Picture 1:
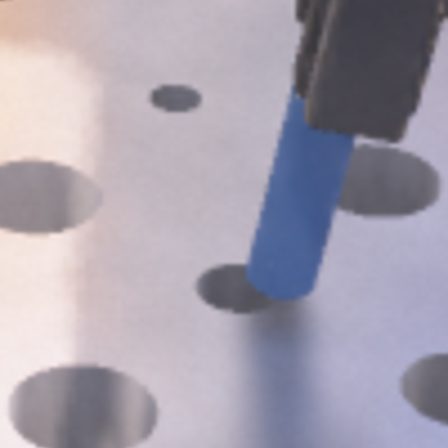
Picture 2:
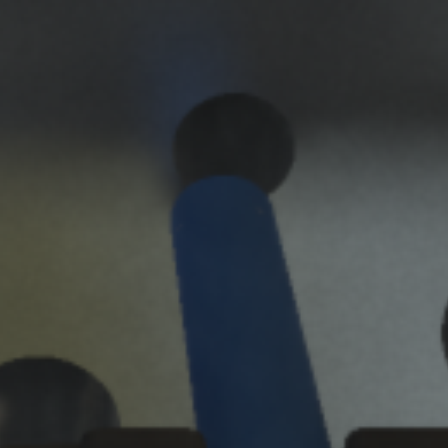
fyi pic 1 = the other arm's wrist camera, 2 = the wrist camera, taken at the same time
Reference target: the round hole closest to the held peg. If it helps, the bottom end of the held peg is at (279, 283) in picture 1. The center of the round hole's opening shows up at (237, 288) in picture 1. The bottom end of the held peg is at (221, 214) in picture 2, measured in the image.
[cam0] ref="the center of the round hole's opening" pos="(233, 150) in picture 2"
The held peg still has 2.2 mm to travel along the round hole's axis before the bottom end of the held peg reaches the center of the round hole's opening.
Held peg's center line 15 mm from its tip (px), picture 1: (304, 187)
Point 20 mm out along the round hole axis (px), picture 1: (250, 158)
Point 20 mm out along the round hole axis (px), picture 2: (260, 252)
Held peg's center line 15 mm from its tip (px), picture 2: (239, 315)
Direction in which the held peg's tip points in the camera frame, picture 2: [0.05, -0.39, 0.92]
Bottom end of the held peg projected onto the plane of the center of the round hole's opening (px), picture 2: (218, 203)
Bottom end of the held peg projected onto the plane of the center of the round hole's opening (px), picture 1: (277, 297)
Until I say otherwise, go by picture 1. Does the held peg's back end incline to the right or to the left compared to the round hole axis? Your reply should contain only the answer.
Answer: Right
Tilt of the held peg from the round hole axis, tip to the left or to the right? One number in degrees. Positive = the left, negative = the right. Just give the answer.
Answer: 7
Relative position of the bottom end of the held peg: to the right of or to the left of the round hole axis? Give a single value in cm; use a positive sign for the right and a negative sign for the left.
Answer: 0.53
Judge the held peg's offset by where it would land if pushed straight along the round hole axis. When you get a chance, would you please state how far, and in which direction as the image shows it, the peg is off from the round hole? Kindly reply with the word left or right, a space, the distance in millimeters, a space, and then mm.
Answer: right 5.3 mm
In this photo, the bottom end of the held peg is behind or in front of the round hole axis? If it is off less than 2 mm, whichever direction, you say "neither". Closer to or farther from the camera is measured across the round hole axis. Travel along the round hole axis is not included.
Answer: neither
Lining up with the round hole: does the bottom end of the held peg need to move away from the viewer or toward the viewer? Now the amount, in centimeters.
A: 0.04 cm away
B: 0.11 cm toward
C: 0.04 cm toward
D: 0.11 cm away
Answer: D
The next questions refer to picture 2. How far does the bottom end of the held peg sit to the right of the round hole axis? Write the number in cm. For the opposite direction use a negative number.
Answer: -0.24
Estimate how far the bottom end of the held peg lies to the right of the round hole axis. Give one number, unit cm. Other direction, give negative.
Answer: -0.24
